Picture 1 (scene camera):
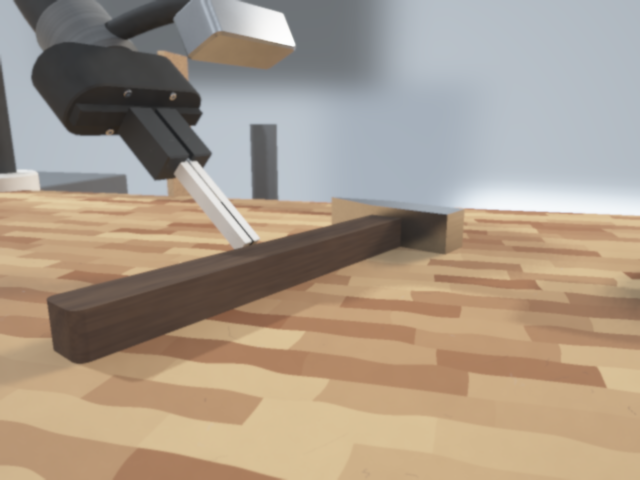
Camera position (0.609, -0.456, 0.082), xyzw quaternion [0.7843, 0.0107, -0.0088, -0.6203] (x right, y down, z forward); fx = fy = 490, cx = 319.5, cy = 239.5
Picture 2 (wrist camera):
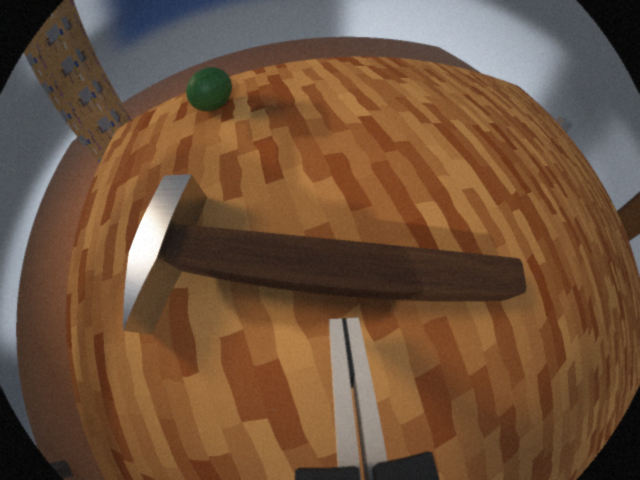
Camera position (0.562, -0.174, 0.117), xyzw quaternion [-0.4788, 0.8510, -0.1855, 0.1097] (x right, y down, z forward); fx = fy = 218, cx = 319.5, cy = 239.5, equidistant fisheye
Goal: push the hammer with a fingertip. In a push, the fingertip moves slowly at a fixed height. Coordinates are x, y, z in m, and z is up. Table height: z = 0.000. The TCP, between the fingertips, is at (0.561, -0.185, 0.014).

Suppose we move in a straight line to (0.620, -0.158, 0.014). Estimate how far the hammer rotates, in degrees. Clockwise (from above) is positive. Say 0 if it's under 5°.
-16

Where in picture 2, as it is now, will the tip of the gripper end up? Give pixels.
(238, 250)

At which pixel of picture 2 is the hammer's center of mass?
(180, 242)

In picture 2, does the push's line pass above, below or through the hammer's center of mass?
Above it

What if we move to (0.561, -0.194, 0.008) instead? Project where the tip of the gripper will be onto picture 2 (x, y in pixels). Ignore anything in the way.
(358, 315)
